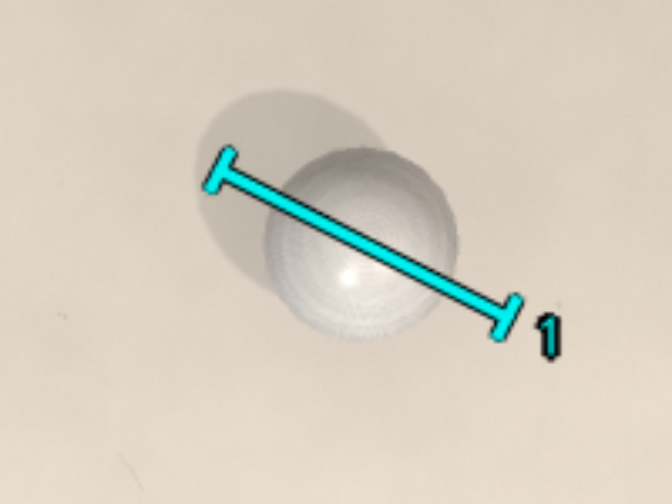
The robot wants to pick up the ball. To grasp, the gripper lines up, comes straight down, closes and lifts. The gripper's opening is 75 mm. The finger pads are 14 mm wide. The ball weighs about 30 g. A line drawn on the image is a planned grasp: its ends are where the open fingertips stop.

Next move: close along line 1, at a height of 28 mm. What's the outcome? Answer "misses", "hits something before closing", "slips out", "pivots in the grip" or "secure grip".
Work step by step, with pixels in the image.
Open fingertips: (220, 170) and (507, 317)
Way in: clear.
The fingers overlap it by 18 mm from their tips.
Width at the pads: 43 mm
Once gripped, the pads press on it about 10° from head-on.
Weight: about 30 g
Center of mass: (360, 244), 1 mm horizontally from the middle of where it's gripped
The pads can hold that.
Answer: secure grip
